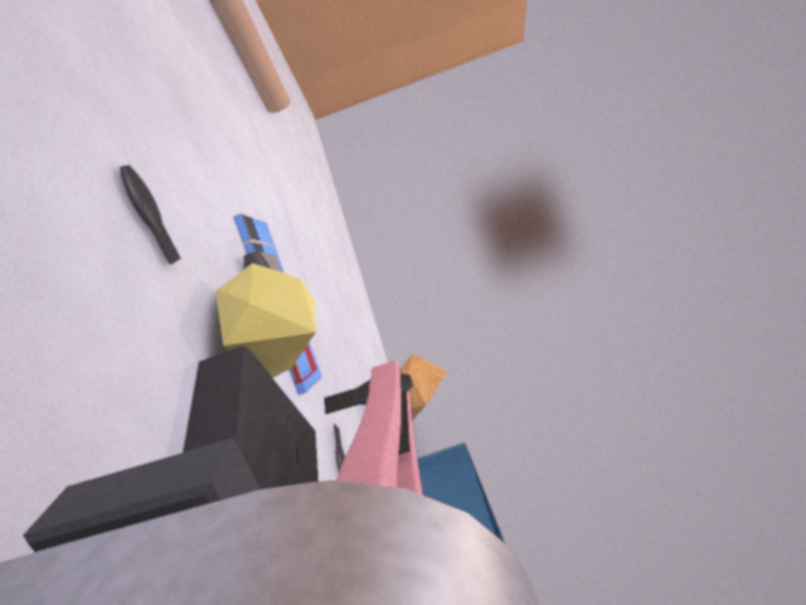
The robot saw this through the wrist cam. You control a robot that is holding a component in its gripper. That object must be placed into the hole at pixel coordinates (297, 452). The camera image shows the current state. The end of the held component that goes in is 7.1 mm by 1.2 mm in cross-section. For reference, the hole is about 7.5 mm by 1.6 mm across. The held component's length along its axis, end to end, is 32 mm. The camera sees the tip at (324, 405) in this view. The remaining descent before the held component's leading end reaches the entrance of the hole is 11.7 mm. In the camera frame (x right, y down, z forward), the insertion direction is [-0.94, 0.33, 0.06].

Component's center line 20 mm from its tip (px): (379, 389)
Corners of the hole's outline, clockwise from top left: (296, 441), (298, 444), (299, 463), (297, 461)
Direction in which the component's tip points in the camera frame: [-0.96, 0.28, 0.02]
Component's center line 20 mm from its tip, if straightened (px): (378, 387)
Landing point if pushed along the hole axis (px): (293, 416)

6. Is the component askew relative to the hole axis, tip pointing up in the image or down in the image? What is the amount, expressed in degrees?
2° up

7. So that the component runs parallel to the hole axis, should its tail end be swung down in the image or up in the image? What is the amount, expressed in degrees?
2° up

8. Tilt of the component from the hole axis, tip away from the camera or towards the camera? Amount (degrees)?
3° towards

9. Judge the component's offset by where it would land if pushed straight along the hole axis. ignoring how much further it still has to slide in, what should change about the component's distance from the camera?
make it closer

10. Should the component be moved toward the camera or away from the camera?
toward the camera

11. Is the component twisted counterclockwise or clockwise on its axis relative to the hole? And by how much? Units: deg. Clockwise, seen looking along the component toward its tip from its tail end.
Can't tell exactly from this view: somewhere between 9° clockwise and 20° counterclockwise. I'd look again from closer, or from another side.

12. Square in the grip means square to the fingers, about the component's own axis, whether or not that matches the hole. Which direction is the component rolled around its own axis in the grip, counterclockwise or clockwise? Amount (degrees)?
Hard to tell from this view: probably between 7° counterclockwise and 36° counterclockwise. A closer look or another angle would help.
